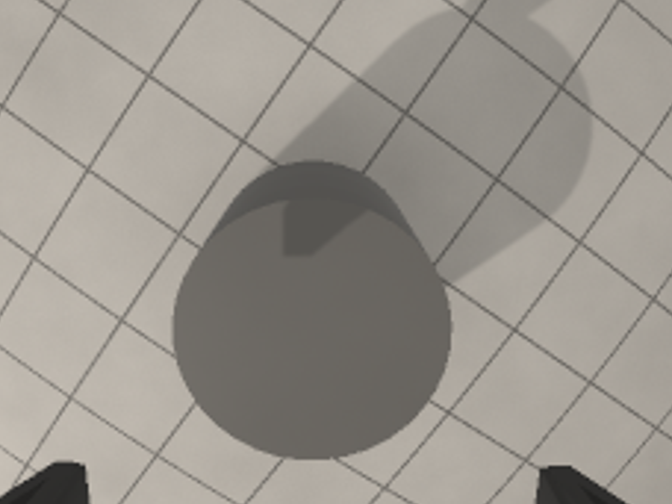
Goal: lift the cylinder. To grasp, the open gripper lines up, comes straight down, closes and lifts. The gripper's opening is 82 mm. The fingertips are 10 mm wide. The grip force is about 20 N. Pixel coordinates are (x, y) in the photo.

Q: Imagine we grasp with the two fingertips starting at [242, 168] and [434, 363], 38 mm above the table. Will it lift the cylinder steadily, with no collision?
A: Yes.
